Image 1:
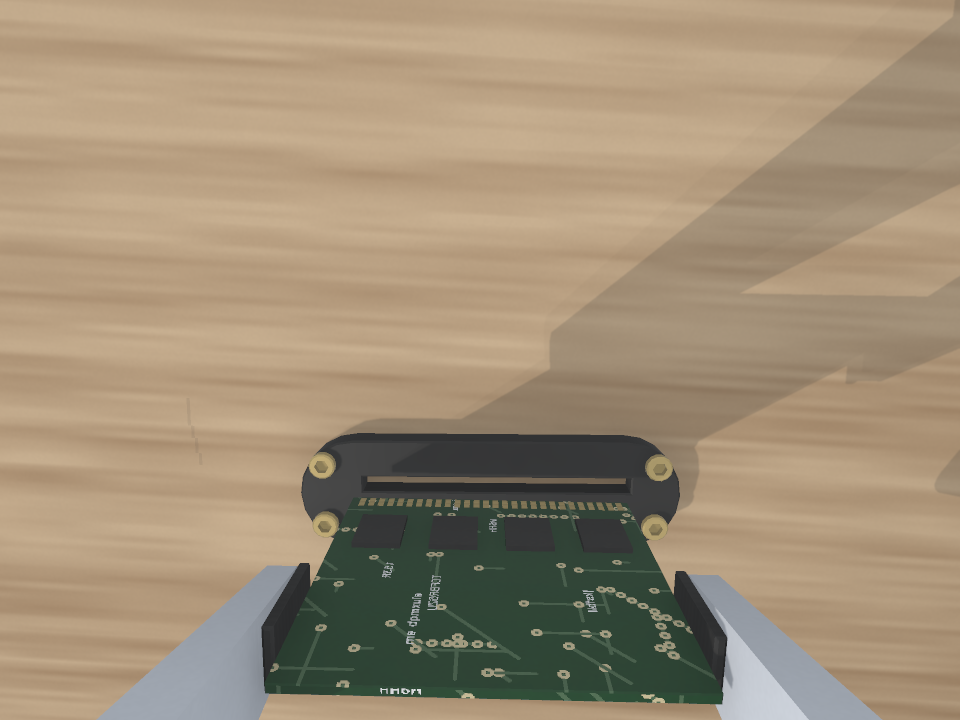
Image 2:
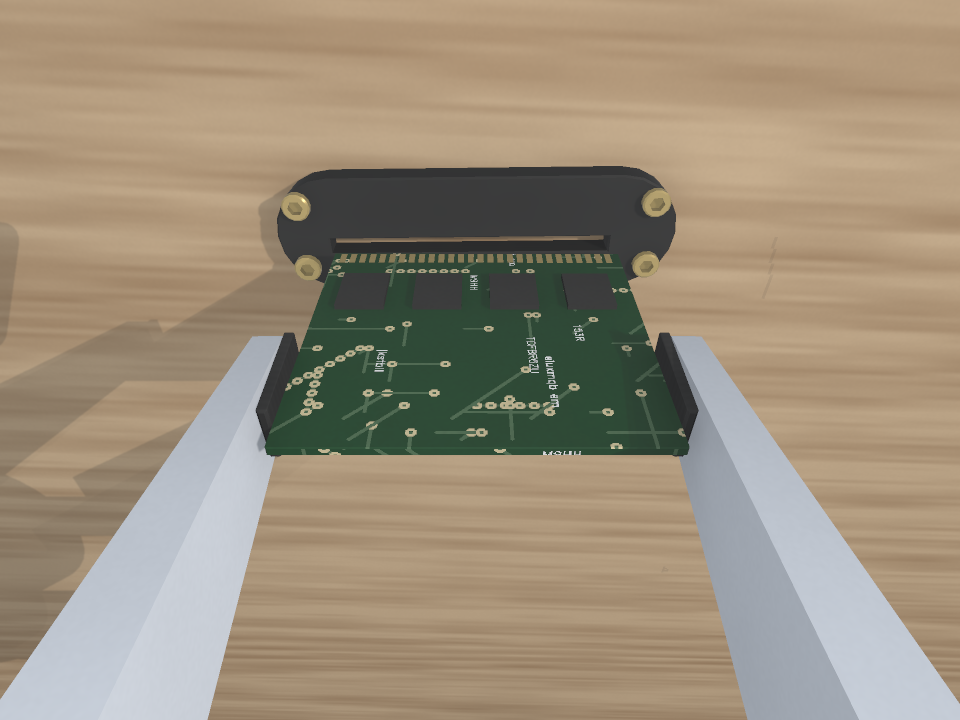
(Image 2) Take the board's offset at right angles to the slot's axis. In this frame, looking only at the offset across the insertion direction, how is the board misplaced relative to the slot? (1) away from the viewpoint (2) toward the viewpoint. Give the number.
2
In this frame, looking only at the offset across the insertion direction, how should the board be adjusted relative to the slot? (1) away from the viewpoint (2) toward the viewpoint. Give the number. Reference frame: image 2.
1
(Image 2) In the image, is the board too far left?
No
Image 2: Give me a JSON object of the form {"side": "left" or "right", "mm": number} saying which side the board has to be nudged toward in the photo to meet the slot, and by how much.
{"side": "left", "mm": 1.6}
